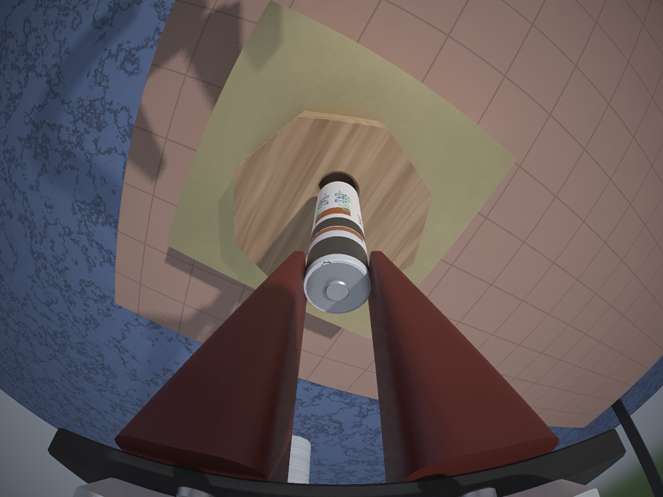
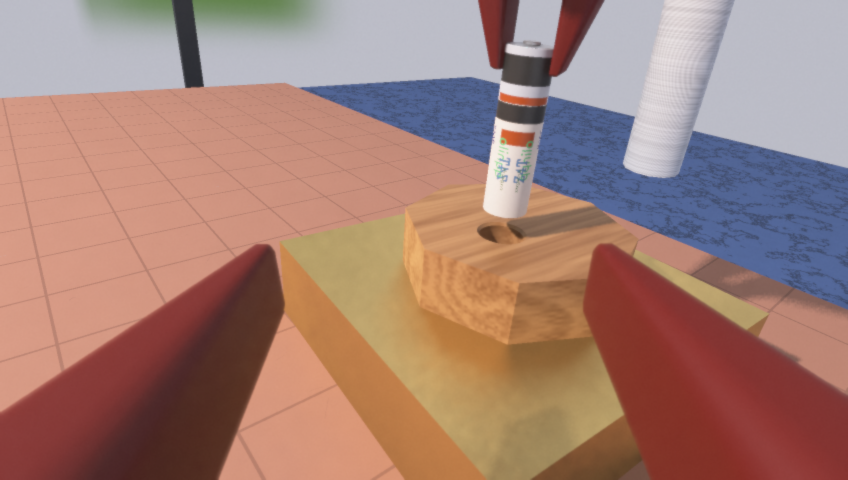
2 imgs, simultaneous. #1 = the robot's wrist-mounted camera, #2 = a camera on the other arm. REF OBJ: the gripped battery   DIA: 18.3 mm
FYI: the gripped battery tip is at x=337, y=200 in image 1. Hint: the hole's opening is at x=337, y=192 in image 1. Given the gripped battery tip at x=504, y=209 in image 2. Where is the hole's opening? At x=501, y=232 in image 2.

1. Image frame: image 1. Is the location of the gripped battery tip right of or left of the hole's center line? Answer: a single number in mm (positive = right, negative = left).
0.3
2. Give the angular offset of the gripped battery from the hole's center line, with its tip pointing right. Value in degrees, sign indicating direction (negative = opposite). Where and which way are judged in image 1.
0
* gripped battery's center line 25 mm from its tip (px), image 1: x=337, y=224
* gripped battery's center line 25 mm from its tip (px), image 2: x=514, y=152
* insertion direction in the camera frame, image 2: [-0.07, 0.89, 0.46]
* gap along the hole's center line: 10.8 mm
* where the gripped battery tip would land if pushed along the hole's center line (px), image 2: x=500, y=232
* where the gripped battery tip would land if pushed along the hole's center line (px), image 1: x=337, y=192
